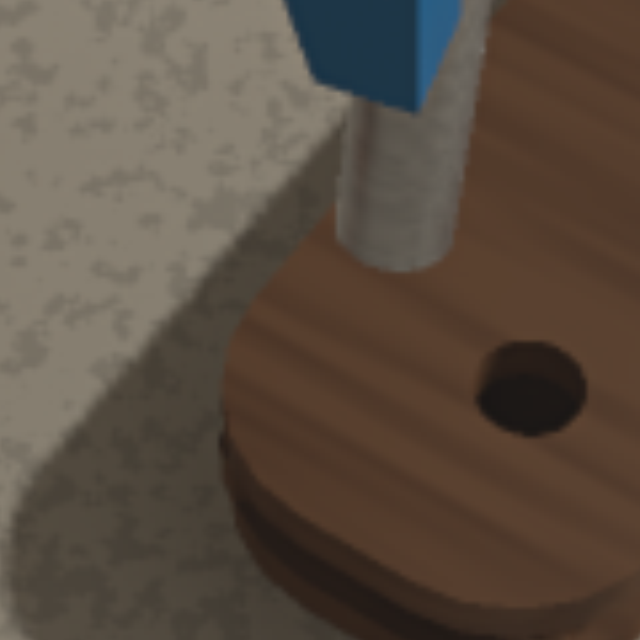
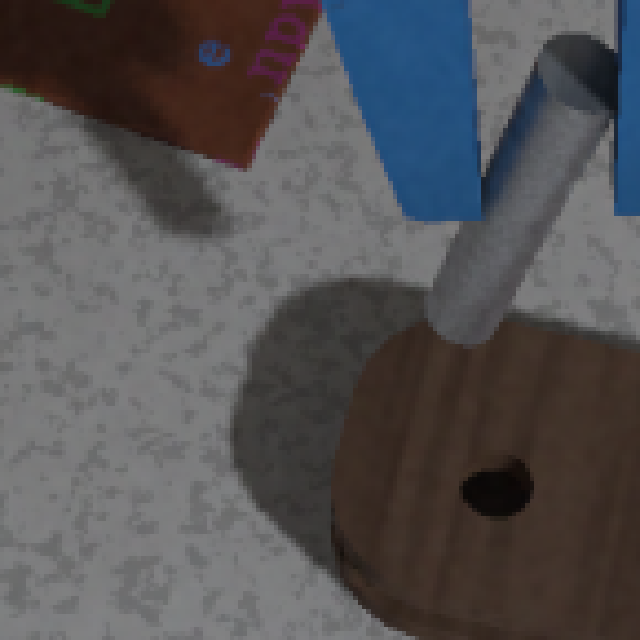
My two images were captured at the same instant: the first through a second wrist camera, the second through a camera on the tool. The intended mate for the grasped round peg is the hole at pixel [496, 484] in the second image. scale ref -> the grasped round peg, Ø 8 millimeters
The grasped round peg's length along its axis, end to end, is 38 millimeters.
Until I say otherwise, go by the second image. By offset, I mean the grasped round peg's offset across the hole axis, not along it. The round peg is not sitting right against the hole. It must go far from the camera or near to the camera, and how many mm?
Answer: Near to the camera, by 8.5 mm.
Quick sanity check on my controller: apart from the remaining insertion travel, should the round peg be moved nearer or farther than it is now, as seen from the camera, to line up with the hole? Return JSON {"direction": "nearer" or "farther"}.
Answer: {"direction": "nearer"}
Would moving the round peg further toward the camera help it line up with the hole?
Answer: Yes
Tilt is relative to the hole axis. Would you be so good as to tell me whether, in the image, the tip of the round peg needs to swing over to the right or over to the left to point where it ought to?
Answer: It needs to swing 12° over to the right.
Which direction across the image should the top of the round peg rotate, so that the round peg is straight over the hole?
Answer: Left
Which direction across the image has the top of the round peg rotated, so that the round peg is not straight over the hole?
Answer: Right
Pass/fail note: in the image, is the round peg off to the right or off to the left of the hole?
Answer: Off to the left
